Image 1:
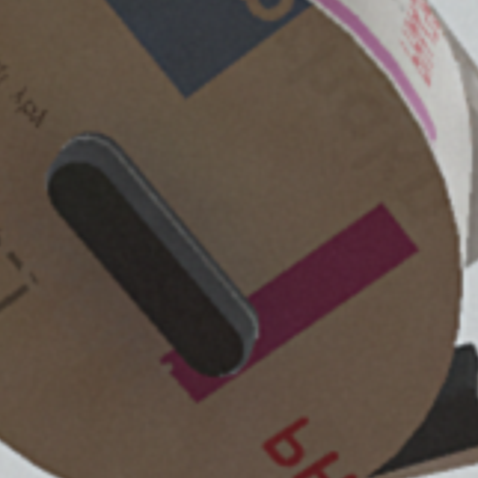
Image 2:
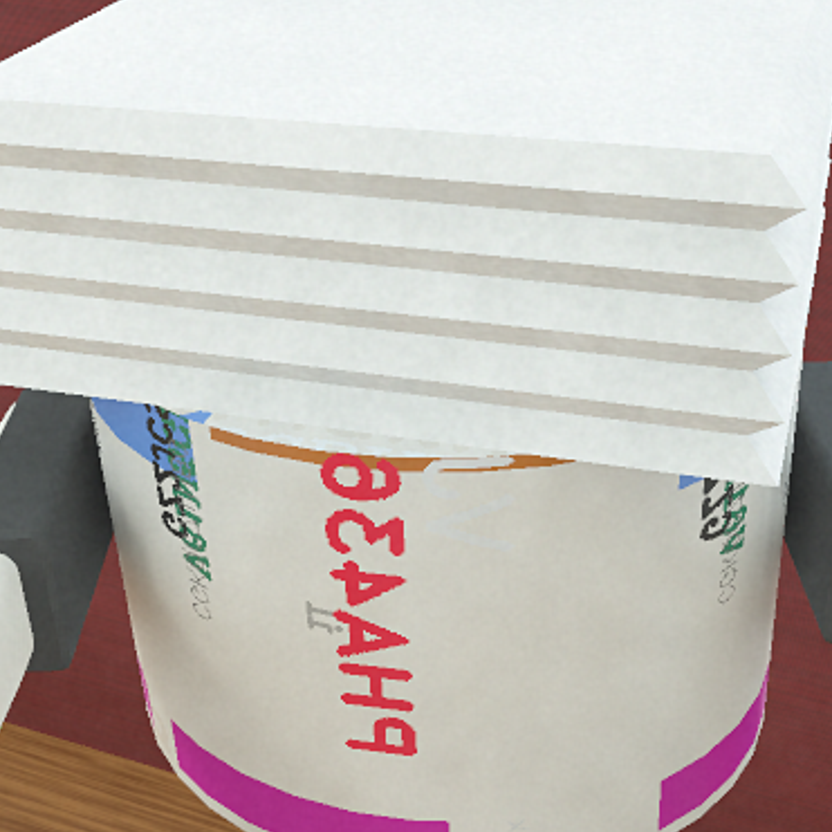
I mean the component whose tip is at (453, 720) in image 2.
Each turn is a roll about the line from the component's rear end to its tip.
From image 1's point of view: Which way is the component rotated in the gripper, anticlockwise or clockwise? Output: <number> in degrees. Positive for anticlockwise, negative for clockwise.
18.0
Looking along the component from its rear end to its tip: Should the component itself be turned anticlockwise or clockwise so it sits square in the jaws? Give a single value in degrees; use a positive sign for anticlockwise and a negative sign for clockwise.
18.0
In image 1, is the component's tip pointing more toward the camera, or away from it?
toward
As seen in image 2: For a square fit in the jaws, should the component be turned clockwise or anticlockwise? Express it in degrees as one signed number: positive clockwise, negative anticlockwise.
-18.0
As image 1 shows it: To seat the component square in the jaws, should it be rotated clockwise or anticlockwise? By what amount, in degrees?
18.0° clockwise
